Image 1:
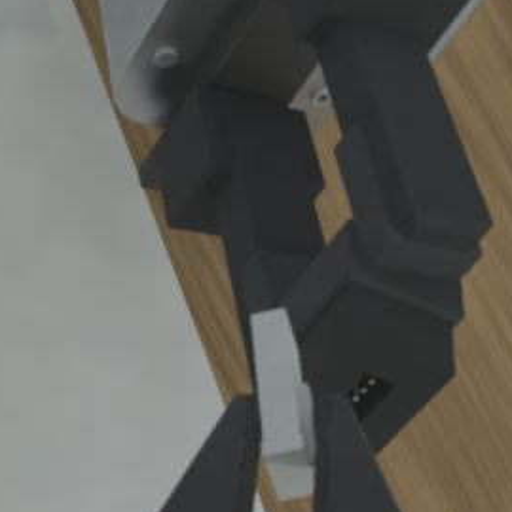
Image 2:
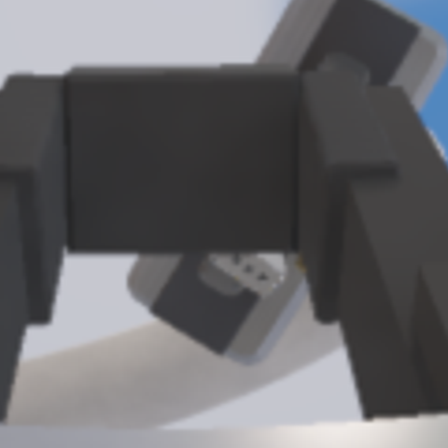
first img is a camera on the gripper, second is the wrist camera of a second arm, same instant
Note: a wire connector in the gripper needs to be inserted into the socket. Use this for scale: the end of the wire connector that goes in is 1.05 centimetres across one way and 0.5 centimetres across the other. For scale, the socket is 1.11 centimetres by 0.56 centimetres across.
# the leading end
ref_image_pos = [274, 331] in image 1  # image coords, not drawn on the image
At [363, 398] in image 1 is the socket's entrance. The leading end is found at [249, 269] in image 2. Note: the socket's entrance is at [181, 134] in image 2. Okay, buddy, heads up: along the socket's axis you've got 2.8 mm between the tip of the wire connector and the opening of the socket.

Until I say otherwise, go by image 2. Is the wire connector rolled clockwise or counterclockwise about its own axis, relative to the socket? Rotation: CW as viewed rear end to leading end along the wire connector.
Counterclockwise

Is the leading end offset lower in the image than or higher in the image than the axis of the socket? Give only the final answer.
Lower

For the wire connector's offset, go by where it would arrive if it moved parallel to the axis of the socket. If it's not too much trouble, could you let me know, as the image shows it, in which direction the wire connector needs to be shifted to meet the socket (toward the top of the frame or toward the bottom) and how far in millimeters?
Toward the top of the frame, 21.0 mm

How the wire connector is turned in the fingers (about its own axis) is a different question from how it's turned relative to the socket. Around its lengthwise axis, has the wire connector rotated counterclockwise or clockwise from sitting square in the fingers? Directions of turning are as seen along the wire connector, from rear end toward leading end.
Counterclockwise

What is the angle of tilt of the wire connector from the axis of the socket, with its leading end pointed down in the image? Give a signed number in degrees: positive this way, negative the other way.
10

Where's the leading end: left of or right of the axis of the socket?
Right
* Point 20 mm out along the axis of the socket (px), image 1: [363, 508]
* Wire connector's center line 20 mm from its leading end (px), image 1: [288, 449]
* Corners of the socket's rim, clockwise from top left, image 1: [366, 373], [397, 384], [361, 422], [330, 411]
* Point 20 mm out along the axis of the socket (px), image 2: [181, 114]
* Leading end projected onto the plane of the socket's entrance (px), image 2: [250, 274]
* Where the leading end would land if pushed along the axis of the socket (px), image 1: [275, 316]

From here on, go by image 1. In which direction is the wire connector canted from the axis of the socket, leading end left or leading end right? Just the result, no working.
Left

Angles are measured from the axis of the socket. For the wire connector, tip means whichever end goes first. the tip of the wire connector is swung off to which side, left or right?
left
